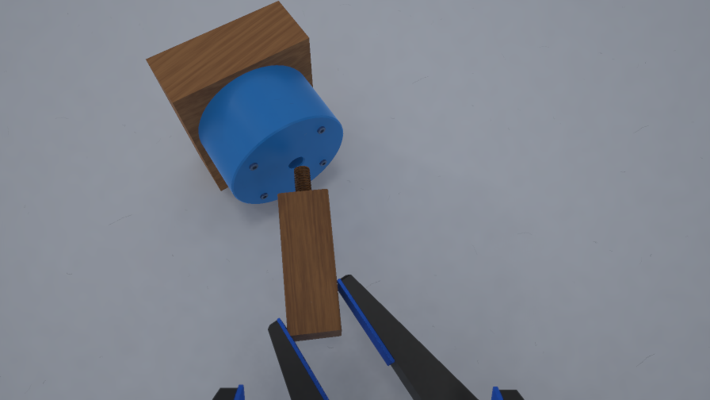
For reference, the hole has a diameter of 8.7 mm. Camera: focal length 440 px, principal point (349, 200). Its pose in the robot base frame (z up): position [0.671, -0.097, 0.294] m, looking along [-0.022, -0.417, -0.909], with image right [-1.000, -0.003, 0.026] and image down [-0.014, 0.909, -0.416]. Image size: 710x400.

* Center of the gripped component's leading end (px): (301, 169)
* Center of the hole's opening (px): (296, 163)
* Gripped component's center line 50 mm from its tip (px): (310, 269)
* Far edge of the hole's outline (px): (298, 166)
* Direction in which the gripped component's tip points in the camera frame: [-0.12, -0.91, 0.39]
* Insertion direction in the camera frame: [-0.56, -0.76, 0.33]
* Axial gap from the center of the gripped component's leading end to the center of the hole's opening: 0.007 m
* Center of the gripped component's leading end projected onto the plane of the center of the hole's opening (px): (294, 158)
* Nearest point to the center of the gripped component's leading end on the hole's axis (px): (304, 174)
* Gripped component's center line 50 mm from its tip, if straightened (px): (359, 251)
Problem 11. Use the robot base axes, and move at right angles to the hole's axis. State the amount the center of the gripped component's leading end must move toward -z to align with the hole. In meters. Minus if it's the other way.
+0.006
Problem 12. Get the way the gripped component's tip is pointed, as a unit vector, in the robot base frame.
[0.12, -0.99, 0.02]
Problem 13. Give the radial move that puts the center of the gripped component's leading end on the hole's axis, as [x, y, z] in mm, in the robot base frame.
[-0.7, -0.5, -6.0]
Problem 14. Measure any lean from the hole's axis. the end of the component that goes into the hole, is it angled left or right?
right
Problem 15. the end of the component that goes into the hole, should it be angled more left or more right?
left
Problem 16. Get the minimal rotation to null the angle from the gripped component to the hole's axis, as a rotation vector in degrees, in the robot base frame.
[1, 1, 27]
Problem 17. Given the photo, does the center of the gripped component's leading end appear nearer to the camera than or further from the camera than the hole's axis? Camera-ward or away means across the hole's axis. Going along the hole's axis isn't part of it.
Nearer
